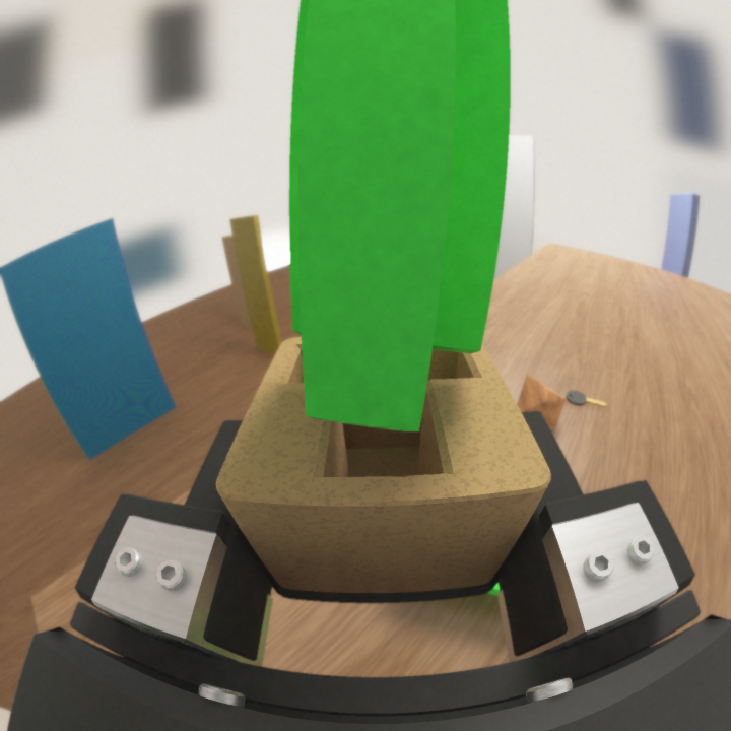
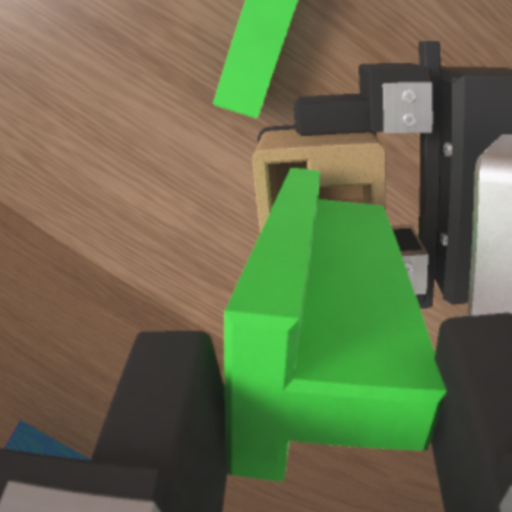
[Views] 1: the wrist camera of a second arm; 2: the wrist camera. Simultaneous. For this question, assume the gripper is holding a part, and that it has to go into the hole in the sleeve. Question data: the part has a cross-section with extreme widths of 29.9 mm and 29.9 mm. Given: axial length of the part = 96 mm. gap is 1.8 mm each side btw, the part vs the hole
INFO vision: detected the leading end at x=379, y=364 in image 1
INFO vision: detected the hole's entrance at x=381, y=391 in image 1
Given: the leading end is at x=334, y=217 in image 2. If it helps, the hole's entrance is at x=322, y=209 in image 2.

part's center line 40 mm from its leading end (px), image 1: x=396, y=62
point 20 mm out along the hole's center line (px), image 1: x=376, y=268
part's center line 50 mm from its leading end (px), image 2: x=334, y=282
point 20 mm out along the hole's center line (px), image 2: x=323, y=233
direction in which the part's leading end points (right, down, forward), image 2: [0.08, -0.35, 0.93]
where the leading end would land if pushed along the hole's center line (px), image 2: x=333, y=209
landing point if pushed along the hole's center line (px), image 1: x=381, y=405
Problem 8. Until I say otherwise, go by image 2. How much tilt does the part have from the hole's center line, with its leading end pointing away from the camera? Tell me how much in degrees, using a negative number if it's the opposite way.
5
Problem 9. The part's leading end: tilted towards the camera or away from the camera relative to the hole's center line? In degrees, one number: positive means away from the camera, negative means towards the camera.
5
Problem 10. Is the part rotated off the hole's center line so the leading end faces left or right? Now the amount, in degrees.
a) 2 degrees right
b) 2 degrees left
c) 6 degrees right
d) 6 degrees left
a
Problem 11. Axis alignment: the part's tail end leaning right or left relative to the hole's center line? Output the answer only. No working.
left
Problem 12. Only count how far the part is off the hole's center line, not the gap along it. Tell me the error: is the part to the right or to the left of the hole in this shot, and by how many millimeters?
To the right, 3.8 millimeters
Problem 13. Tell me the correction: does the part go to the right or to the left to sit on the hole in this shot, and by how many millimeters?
To the left, 3.8 millimeters
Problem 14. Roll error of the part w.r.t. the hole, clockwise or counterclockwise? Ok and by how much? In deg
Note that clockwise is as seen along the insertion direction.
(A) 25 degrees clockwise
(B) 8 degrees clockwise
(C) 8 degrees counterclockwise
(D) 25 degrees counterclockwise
B
